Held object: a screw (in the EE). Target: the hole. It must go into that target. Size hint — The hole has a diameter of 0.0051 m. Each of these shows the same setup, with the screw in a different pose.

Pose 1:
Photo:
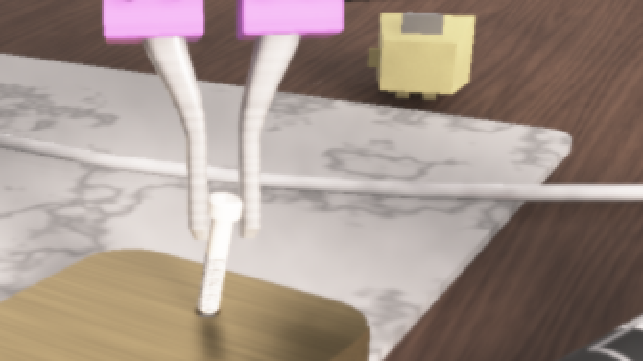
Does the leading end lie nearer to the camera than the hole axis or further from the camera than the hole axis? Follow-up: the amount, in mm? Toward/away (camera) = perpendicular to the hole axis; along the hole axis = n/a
Nearer, 0.1 mm
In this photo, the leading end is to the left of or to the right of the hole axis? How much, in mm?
0.0 mm
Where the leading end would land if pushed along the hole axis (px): (207, 311)

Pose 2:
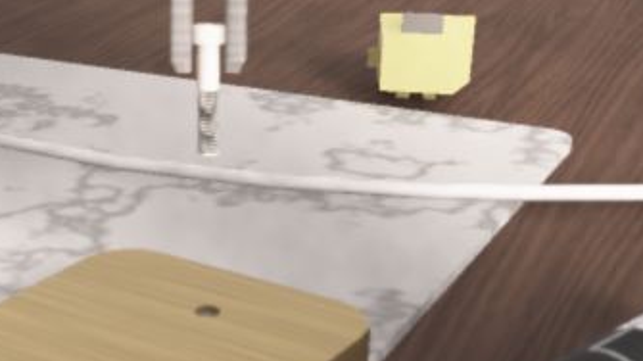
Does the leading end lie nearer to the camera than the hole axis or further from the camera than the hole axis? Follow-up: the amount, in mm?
Further, 1.7 mm
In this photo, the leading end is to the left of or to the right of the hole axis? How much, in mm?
0.0 mm
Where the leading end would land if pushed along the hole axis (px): (207, 307)

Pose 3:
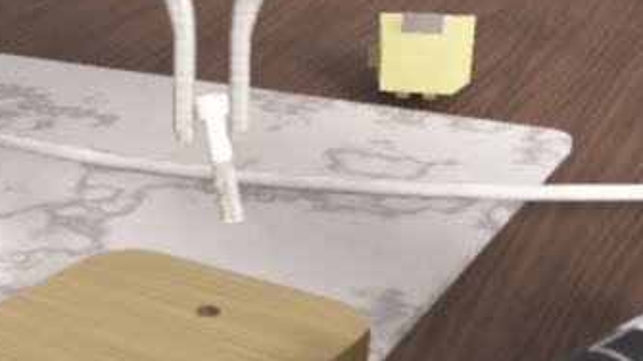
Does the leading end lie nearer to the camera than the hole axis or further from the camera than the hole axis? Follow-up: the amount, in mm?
Nearer, 1.7 mm
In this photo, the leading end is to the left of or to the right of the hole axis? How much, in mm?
Right, 4.6 mm
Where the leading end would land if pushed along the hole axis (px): (231, 315)
